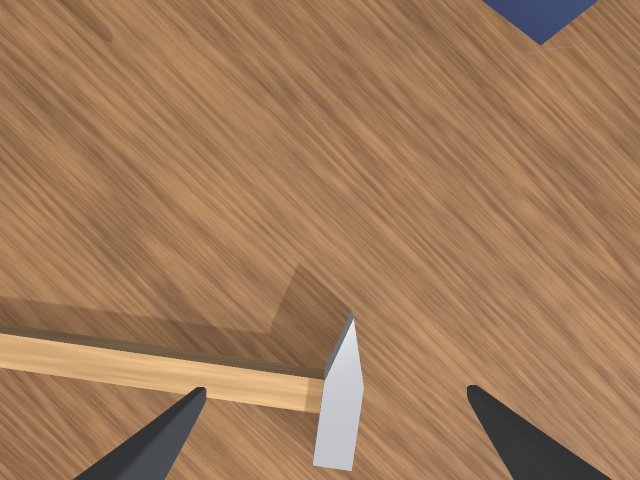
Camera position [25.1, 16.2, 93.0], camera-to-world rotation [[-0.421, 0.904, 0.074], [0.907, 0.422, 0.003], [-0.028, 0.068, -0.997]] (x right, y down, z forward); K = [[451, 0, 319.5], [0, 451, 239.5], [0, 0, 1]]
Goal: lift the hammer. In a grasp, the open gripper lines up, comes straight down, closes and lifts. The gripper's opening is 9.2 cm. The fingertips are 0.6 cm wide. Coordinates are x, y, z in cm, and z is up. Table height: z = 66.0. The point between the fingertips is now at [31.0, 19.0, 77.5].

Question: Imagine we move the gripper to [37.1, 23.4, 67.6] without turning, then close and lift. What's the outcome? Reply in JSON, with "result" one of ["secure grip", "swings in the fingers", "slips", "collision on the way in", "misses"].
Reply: {"result": "secure grip"}

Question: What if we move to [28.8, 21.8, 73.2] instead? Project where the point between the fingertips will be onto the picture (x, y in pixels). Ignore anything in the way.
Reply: [412, 336]

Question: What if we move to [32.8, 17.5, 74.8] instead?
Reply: [283, 390]

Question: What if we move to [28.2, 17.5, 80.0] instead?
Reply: [327, 323]

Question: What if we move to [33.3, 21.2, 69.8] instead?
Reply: [353, 390]

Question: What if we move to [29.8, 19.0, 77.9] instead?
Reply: [349, 368]

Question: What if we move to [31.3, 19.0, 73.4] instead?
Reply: [332, 361]

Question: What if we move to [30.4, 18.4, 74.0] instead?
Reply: [327, 340]

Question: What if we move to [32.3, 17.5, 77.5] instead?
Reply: [281, 408]
